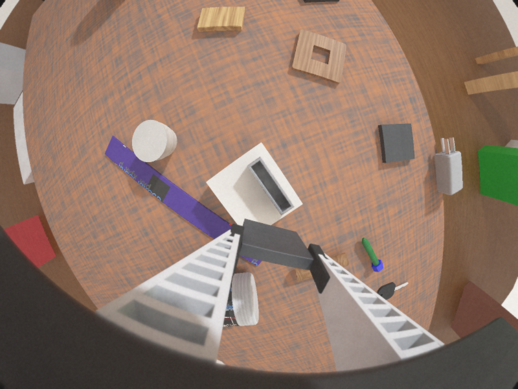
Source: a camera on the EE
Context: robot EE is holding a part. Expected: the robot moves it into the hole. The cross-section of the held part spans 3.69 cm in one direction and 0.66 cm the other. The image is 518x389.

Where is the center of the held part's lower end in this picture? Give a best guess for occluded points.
x=269, y=229
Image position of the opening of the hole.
x=271, y=187
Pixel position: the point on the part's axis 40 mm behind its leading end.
x=277, y=256
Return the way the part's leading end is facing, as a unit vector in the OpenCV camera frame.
[-0.04, -0.16, 0.99]
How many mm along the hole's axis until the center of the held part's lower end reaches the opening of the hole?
Can't tell exactly when looking along the axis: probably 0 to 14 mm. A side view would settle it.
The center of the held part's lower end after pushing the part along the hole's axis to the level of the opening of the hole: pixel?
x=269, y=226
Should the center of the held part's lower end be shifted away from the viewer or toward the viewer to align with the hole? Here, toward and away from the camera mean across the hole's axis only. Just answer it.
toward
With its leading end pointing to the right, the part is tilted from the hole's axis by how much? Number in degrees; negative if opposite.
-3
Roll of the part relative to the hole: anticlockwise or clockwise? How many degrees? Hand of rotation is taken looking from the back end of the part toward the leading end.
anticlockwise, 39 degrees
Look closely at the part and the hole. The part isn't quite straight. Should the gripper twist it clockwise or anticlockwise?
clockwise
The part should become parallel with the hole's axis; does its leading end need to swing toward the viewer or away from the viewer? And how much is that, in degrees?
toward, 2 degrees
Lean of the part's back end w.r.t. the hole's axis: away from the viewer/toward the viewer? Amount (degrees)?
toward, 2 degrees
